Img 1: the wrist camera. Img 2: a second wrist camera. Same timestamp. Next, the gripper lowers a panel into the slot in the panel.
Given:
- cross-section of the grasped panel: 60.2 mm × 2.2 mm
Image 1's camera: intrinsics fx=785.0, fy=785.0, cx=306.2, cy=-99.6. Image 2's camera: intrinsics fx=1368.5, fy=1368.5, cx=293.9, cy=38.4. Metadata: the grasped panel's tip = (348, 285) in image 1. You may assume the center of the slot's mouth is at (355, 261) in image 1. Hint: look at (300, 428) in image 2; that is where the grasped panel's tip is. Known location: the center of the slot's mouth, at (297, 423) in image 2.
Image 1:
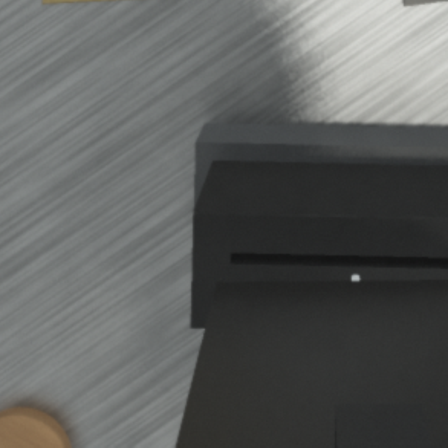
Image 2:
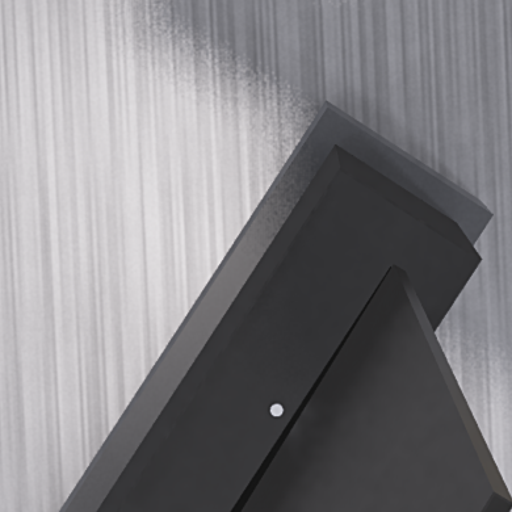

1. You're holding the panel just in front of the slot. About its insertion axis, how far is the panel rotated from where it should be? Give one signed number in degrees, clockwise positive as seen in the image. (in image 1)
-2°
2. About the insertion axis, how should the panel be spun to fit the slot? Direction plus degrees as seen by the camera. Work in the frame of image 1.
CW 2°
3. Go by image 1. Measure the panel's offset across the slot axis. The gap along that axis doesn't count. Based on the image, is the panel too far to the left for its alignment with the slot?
Yes
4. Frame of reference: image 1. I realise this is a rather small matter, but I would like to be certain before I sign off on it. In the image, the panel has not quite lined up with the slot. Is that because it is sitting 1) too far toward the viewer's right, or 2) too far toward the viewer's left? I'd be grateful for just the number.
2
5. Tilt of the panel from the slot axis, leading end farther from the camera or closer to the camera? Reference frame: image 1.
Farther
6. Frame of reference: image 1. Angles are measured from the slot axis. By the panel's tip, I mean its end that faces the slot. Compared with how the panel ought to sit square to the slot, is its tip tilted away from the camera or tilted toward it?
Away from the camera
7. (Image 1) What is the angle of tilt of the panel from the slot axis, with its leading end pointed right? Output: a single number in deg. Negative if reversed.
-1
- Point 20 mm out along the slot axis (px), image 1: (361, 302)
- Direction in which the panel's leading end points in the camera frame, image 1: [-0.01, 0.05, 1.00]
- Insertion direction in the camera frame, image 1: [0.00, 0.01, 1.00]
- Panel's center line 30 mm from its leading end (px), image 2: (305, 501)
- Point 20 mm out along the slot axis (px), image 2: (296, 463)
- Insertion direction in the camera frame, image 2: [0.01, -0.02, 1.00]
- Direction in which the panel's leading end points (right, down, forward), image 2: [-0.02, -0.05, 1.00]
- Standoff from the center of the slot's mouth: 10.5 mm
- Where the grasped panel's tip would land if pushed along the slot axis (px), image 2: (300, 409)
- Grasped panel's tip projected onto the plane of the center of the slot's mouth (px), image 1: (346, 264)
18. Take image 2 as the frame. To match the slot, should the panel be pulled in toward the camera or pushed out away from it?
Pushed out
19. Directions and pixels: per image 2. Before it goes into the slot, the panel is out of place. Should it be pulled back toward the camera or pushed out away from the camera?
Pushed out
